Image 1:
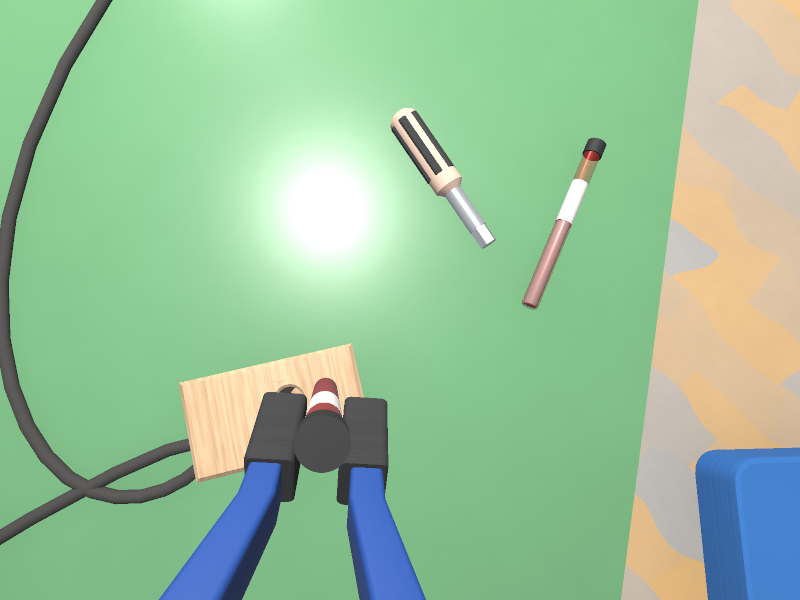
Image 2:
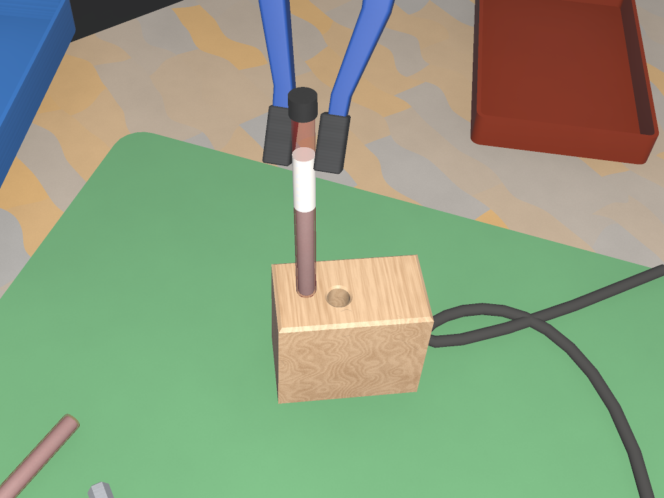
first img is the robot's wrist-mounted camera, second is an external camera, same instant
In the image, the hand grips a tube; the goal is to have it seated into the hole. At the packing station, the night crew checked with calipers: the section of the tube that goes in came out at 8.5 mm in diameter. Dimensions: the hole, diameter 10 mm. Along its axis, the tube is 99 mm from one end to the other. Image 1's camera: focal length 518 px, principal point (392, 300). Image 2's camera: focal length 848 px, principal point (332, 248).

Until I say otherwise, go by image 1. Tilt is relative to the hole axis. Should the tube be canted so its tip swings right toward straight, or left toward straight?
Right
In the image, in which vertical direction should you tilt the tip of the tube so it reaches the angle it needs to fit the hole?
Down
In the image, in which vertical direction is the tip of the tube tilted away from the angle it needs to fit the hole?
Up
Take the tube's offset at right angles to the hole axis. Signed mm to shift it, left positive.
14 mm
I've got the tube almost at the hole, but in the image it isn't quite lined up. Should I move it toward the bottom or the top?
bottom
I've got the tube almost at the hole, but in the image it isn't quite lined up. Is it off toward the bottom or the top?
top
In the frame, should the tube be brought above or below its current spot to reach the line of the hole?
Below
